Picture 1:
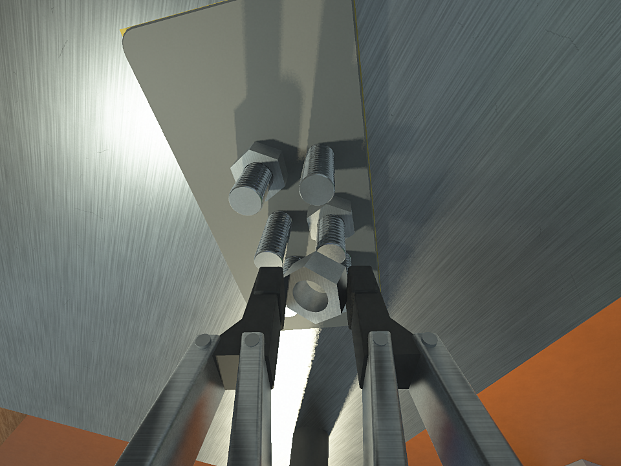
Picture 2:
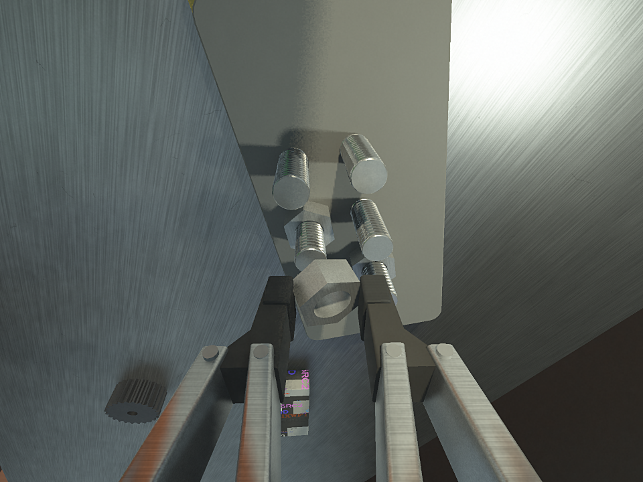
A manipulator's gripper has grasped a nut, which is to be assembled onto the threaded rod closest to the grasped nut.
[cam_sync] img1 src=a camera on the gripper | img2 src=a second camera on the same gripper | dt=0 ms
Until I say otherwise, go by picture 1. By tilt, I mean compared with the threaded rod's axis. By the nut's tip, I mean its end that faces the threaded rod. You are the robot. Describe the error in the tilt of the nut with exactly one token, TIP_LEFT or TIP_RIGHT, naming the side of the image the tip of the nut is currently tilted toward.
TIP_RIGHT
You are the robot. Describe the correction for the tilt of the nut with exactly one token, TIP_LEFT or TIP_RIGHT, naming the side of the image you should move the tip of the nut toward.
TIP_LEFT
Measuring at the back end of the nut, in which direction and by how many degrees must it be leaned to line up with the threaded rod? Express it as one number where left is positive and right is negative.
-18.1°
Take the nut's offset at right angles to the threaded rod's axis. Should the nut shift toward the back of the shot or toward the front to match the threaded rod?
Toward the front
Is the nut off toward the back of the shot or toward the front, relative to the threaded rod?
Toward the back
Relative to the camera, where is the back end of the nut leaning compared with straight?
Toward the camera
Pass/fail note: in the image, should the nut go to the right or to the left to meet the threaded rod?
To the right
